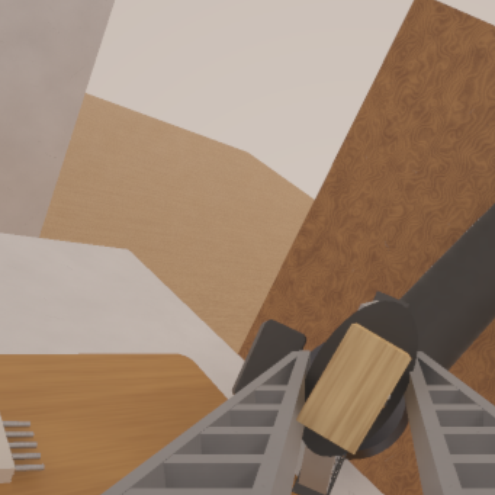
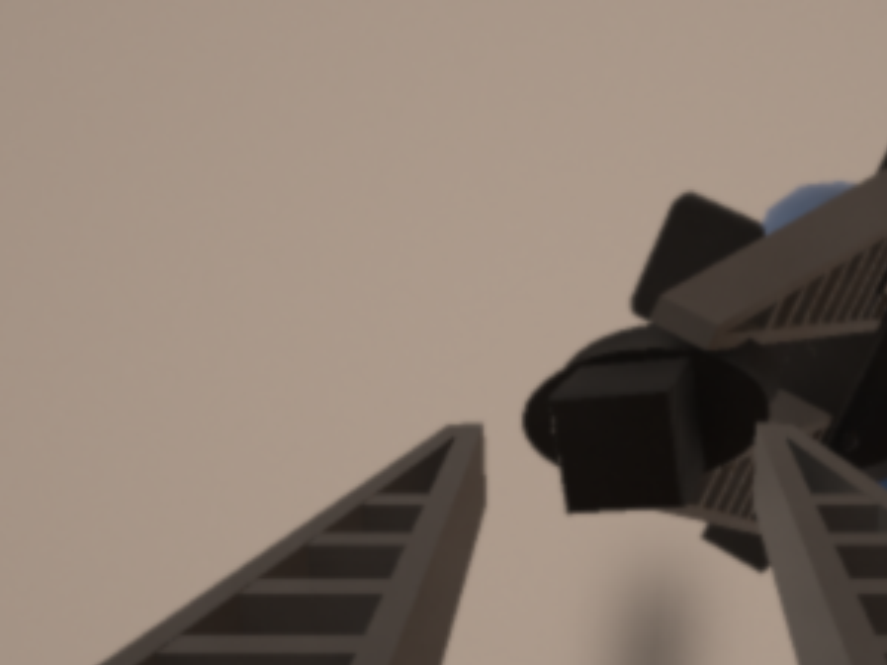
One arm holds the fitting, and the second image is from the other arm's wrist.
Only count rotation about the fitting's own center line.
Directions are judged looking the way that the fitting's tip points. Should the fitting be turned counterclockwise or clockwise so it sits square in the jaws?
counterclockwise
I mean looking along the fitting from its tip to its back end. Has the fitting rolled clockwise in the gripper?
no
